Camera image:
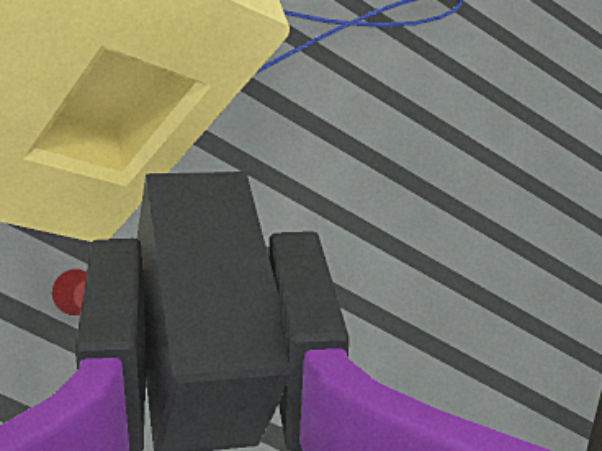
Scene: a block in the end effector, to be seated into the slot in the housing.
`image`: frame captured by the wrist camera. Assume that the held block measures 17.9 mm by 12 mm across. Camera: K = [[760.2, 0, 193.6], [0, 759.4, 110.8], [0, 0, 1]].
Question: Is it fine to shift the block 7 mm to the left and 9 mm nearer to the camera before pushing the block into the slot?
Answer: Not yet. Twist the block 25° clockwise, as seen from its back end. Then make that move, and slide it straight in.

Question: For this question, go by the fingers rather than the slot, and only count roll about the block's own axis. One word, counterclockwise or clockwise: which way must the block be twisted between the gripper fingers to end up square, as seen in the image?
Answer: counterclockwise

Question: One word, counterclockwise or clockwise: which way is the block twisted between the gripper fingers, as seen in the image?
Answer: clockwise

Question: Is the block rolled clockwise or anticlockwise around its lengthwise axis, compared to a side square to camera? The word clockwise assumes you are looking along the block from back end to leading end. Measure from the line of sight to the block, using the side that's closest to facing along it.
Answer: clockwise

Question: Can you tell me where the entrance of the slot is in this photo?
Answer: [115, 123]

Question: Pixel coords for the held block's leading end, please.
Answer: [186, 216]

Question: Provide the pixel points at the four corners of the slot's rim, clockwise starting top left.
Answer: [106, 56], [197, 89], [123, 178], [36, 155]

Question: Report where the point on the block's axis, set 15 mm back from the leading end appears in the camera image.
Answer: [205, 323]

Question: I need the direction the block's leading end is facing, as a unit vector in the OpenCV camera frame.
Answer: [-0.15, -0.70, 0.70]

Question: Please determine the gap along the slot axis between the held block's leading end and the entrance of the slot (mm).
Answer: 9

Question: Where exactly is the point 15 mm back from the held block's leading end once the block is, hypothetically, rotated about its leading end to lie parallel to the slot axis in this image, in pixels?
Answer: [207, 324]

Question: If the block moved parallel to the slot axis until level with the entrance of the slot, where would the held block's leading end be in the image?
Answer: [175, 160]

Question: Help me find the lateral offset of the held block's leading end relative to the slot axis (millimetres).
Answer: 11
